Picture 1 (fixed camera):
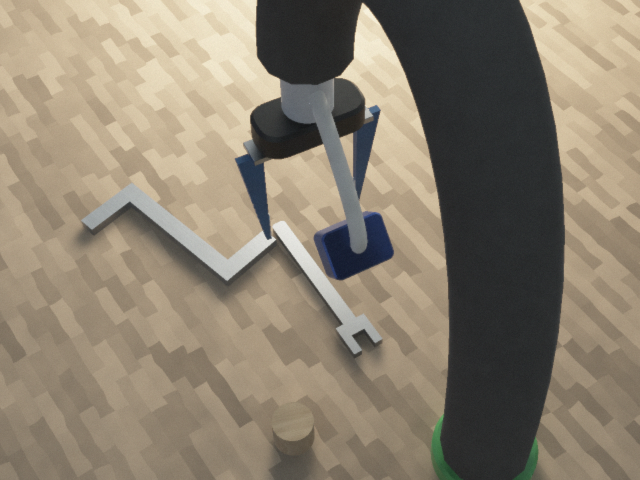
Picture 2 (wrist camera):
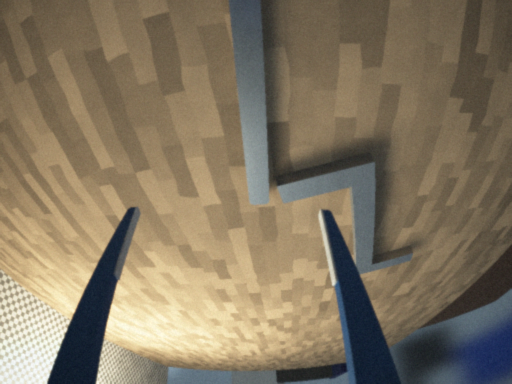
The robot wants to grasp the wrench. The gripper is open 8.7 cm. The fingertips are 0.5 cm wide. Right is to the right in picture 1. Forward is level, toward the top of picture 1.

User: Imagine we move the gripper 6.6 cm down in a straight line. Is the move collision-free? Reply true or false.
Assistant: false
